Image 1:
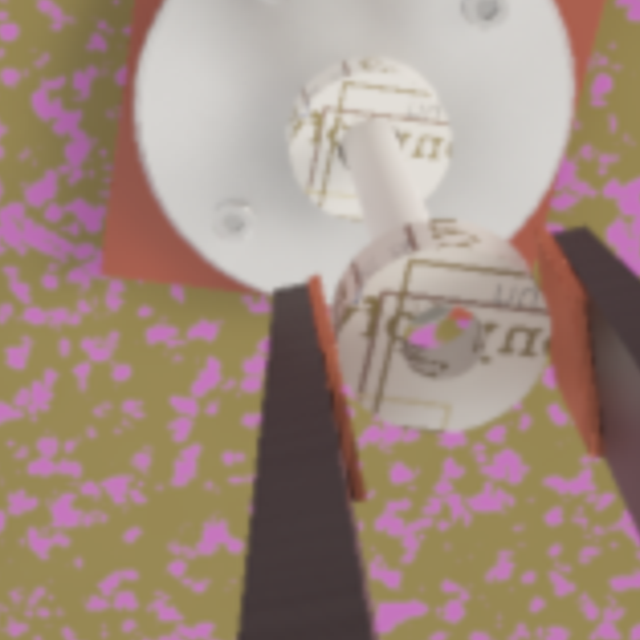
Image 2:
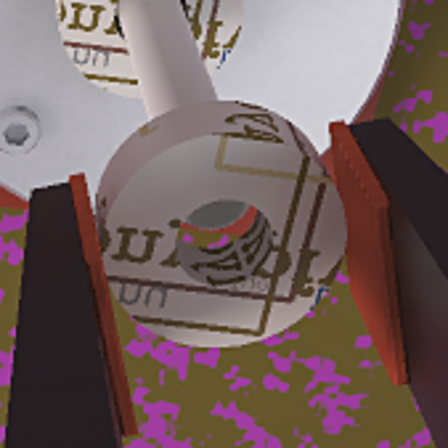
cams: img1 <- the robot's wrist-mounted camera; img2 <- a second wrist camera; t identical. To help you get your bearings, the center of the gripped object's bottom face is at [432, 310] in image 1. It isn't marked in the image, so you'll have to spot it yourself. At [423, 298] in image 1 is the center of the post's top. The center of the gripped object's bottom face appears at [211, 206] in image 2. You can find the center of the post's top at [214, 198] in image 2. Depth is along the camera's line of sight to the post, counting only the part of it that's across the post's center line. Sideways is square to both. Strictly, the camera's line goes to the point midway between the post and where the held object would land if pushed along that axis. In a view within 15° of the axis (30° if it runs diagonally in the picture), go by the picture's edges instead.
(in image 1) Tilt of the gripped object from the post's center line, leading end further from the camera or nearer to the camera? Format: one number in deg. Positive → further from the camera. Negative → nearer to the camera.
-1

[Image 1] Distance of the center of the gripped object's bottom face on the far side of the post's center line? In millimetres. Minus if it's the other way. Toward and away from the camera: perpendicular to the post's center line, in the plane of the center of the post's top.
0.5

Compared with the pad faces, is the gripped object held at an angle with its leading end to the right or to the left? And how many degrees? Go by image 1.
0°
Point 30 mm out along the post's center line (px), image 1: [475, 446]
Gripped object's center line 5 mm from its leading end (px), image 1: [440, 332]
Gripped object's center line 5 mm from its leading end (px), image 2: [219, 231]
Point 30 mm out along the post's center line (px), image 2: [275, 377]
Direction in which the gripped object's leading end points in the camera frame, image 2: [0.00, -0.44, 0.90]
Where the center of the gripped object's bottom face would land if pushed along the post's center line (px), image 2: [207, 195]
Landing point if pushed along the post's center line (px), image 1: [429, 301]
